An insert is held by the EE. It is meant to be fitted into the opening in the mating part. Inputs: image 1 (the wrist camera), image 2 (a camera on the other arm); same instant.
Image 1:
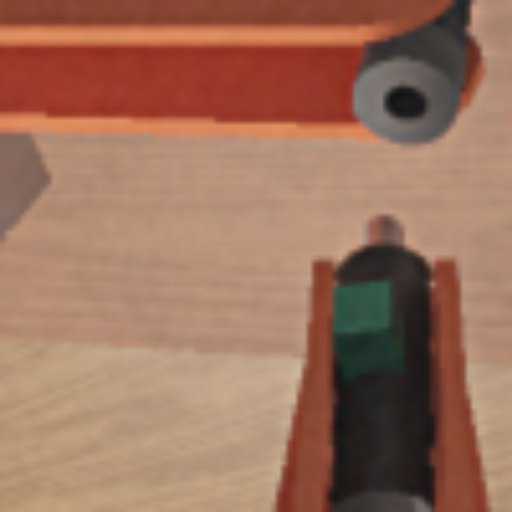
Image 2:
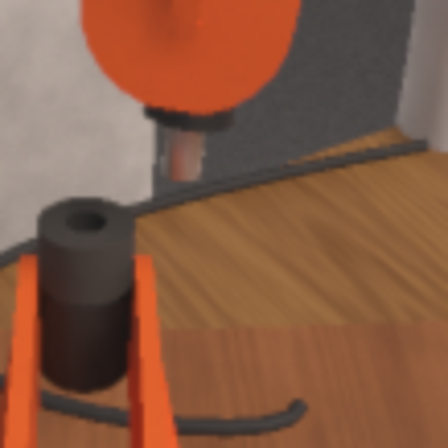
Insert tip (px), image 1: (383, 228)
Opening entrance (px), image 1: (405, 103)
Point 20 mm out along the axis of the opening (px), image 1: (384, 218)
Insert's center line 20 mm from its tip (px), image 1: (383, 363)
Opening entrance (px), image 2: (86, 222)
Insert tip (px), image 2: (180, 174)
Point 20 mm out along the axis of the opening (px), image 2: (87, 78)
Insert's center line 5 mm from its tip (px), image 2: (185, 135)
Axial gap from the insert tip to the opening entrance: 9.1 mm
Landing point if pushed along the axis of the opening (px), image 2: (176, 238)
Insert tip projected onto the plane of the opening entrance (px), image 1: (393, 178)
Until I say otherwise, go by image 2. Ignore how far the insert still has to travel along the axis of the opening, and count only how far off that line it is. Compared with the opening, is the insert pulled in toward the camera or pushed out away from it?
Pulled in
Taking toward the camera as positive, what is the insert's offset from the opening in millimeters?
3.0 mm
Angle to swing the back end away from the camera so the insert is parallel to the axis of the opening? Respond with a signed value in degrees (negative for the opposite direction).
-7
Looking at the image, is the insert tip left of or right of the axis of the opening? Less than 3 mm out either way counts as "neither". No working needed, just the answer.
Right
